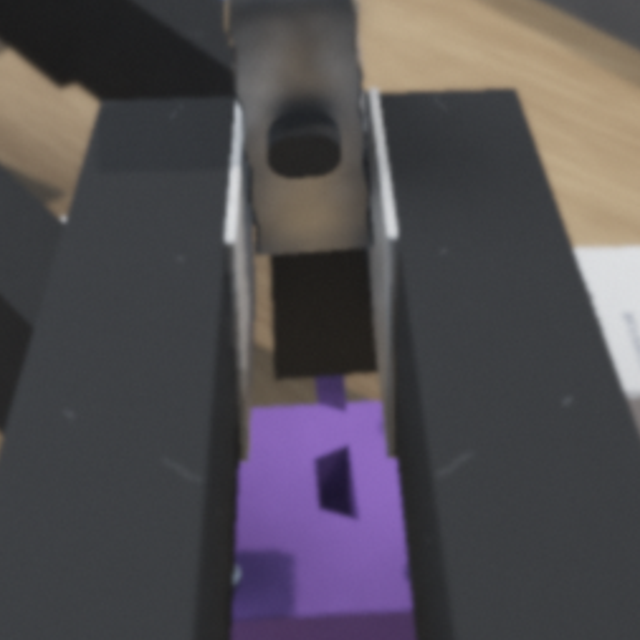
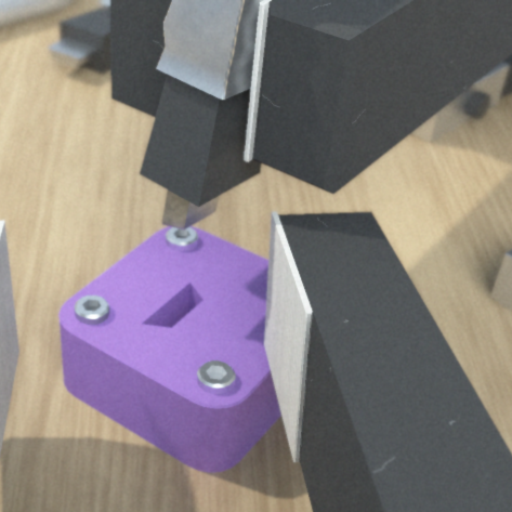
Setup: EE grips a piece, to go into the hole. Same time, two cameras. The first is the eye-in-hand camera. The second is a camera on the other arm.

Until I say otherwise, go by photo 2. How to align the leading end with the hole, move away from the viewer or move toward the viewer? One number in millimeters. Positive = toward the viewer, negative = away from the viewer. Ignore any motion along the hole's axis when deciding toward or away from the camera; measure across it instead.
+1.7
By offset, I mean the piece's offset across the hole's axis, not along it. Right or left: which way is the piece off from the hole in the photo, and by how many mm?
Right, 1.6 mm
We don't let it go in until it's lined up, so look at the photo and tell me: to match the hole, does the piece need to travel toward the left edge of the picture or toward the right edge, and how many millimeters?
Toward the left edge, 1.6 mm
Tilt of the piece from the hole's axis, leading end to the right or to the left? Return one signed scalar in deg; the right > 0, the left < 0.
-7
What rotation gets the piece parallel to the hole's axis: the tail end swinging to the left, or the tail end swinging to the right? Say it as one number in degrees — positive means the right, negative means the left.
-7
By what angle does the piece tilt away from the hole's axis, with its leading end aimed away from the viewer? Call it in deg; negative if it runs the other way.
-3
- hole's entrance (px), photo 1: (335, 482)
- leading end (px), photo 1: (331, 378)
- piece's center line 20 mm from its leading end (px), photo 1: (316, 235)
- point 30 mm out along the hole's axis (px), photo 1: (330, 267)
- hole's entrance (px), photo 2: (177, 308)
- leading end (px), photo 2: (192, 217)
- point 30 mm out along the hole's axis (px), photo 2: (184, 147)
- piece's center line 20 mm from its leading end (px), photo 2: (216, 95)
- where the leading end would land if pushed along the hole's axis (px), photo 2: (187, 301)
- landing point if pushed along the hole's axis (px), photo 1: (333, 495)
